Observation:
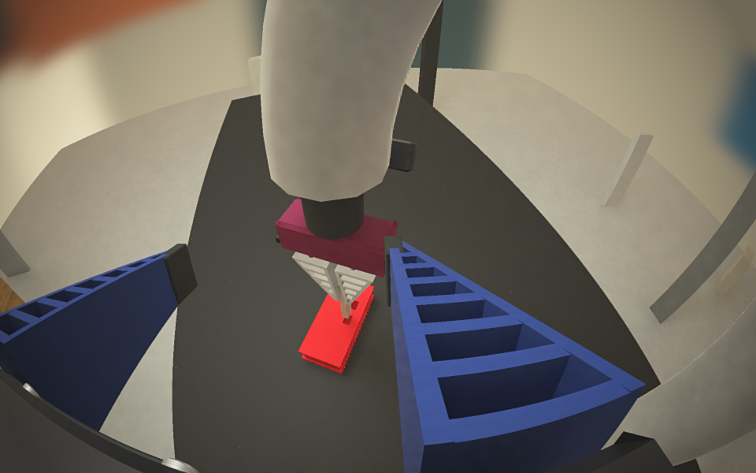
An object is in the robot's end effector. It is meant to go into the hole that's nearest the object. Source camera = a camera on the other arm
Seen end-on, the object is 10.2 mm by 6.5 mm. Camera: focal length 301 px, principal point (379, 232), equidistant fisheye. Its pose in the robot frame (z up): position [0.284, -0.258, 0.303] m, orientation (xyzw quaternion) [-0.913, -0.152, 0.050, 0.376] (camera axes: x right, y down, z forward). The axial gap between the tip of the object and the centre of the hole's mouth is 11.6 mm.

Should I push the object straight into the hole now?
Yes. It's lined up and straight, so push it straight in.

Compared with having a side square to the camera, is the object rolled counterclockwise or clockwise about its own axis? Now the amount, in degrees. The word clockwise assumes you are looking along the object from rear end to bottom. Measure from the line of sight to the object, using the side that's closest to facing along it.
Hard to tell from this view: probably between 33° clockwise and 5° clockwise. A closer look or another angle would help.

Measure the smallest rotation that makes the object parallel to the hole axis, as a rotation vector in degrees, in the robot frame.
[0, 0, 0]

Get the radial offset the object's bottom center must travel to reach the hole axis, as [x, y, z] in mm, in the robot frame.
[0.0, -0.4, 0.0]

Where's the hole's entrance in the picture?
(347, 319)

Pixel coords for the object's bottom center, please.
(347, 314)

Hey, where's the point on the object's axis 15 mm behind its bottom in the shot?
(346, 306)

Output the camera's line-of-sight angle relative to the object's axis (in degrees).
29°

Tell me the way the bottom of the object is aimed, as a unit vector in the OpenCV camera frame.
[-0.02, 0.70, 0.71]

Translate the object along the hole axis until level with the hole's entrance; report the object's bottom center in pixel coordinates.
(347, 319)
